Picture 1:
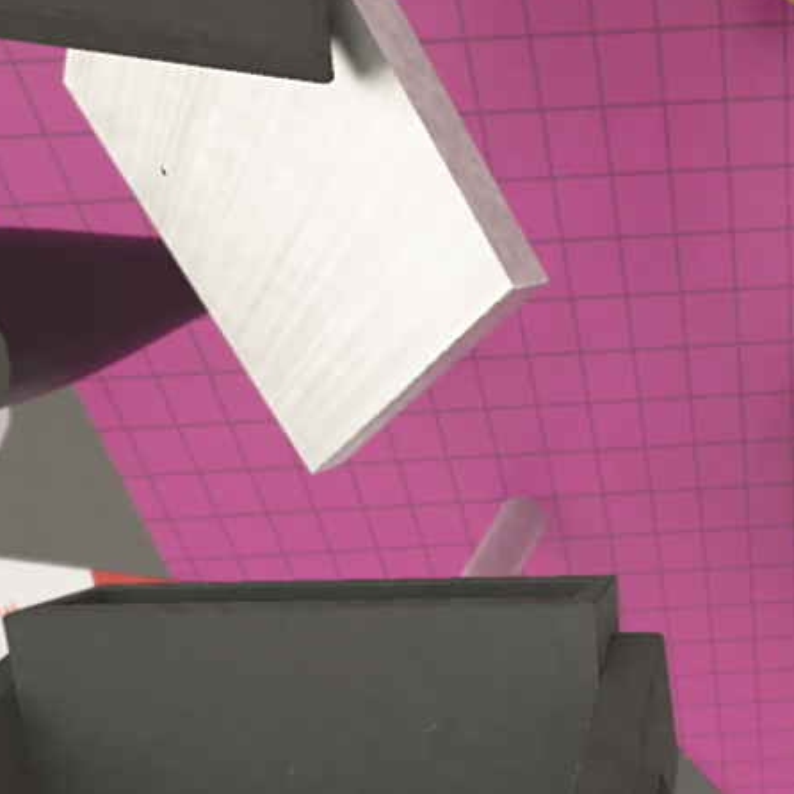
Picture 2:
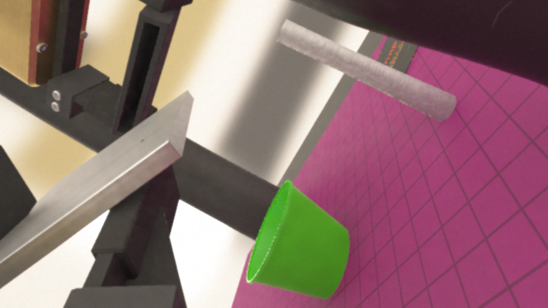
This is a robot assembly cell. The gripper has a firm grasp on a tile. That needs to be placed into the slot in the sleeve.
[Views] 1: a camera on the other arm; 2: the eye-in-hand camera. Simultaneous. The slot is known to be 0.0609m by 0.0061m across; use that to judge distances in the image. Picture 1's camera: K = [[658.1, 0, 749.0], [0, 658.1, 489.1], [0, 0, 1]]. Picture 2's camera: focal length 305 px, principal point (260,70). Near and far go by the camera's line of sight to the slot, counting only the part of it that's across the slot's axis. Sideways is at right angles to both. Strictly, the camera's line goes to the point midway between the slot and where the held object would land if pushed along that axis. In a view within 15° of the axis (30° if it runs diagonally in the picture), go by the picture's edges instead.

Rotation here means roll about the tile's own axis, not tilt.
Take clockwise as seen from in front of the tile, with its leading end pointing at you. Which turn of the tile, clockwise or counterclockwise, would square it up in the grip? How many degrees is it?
33° counterclockwise
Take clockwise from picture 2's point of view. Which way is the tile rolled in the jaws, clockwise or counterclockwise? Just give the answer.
counterclockwise
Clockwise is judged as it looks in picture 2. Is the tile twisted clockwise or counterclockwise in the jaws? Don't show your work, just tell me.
counterclockwise
